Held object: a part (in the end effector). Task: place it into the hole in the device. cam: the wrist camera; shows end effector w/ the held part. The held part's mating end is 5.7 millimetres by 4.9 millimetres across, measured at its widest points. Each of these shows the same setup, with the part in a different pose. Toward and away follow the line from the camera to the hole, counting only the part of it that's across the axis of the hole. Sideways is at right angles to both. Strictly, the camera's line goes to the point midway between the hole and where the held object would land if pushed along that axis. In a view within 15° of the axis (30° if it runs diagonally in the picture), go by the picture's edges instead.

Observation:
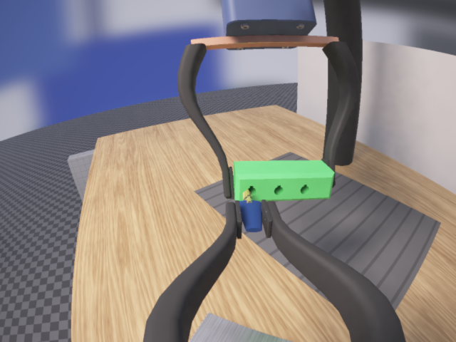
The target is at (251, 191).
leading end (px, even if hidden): (246, 193)
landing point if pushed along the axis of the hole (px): (246, 192)
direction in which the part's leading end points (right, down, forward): [-0.02, -0.34, 0.94]
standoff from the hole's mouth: 2 mm

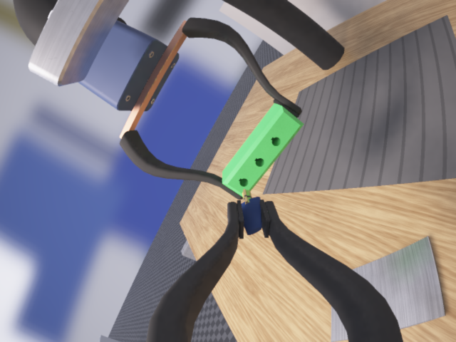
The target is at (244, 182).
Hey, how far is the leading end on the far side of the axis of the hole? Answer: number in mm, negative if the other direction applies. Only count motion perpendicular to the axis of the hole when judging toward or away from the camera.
0
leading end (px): (246, 192)
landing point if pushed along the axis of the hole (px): (244, 182)
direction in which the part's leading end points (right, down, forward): [-0.03, -0.37, 0.93]
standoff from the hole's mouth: 15 mm

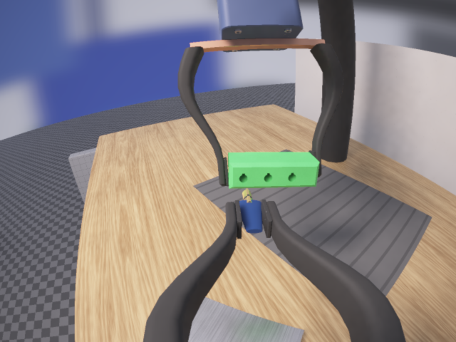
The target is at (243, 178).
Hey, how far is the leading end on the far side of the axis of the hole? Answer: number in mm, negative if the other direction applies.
0
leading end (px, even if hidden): (246, 192)
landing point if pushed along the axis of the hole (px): (243, 178)
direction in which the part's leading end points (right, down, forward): [-0.03, -0.37, 0.93]
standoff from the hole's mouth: 20 mm

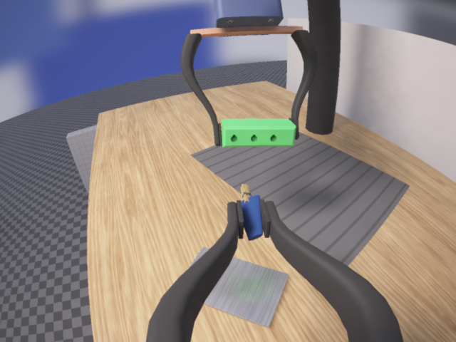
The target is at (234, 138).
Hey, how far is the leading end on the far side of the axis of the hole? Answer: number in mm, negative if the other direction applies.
+4
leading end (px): (244, 187)
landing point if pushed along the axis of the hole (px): (235, 143)
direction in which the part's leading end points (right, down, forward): [-0.08, -0.55, 0.83]
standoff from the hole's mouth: 70 mm

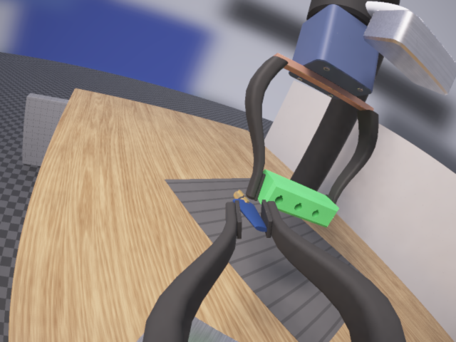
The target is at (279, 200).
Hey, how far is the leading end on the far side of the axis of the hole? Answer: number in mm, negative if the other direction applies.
-25
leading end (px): (237, 194)
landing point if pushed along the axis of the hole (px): (233, 186)
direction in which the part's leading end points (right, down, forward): [-0.26, -0.33, 0.91]
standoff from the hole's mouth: 12 mm

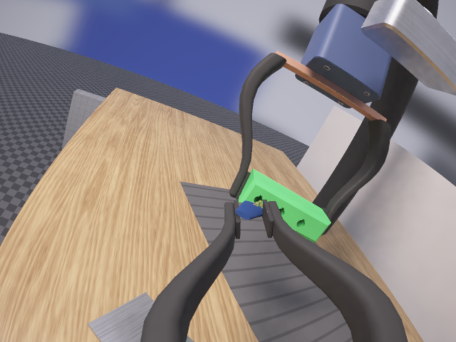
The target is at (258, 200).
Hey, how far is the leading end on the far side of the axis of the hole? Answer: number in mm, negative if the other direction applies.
0
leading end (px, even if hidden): (258, 205)
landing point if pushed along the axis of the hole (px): (258, 200)
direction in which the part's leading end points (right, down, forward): [0.31, 0.02, 0.95]
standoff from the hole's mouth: 8 mm
